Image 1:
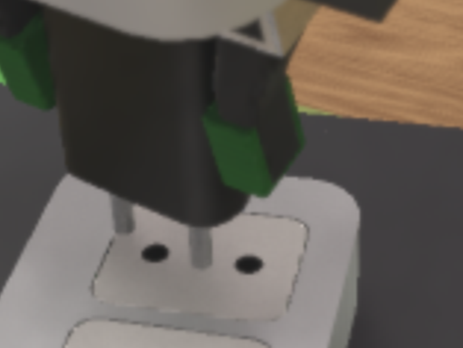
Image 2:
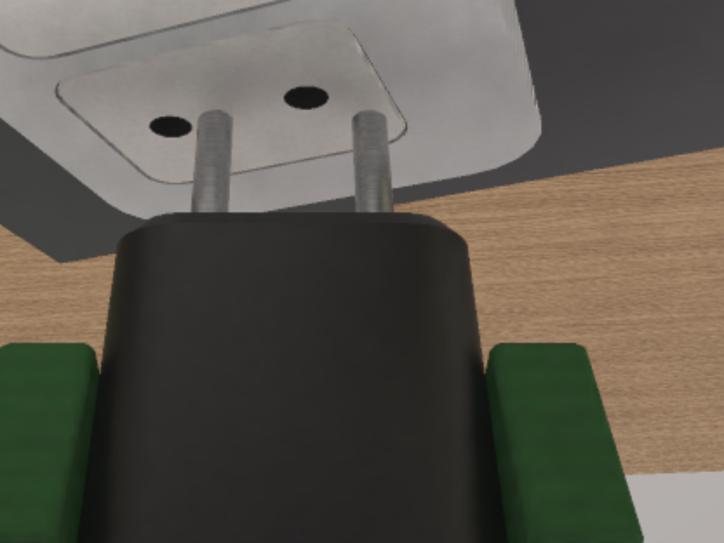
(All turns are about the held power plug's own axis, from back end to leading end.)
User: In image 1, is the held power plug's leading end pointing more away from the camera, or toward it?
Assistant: away
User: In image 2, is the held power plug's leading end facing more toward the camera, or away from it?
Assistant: away
